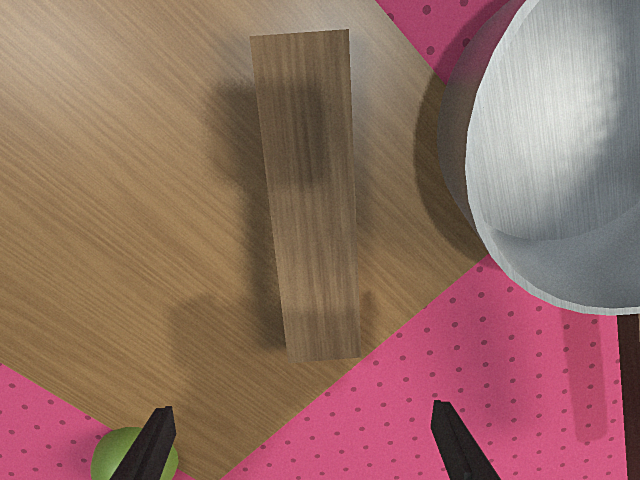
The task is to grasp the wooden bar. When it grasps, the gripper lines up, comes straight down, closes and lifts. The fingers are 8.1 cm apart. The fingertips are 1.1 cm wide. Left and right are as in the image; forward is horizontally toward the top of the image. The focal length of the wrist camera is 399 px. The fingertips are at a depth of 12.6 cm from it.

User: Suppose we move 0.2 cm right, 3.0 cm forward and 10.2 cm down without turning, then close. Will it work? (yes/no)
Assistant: yes

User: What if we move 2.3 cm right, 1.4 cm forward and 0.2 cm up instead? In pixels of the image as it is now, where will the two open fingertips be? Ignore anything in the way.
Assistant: [245, 386] and [513, 380]

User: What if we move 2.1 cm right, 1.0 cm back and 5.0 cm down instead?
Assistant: [261, 348] and [443, 345]
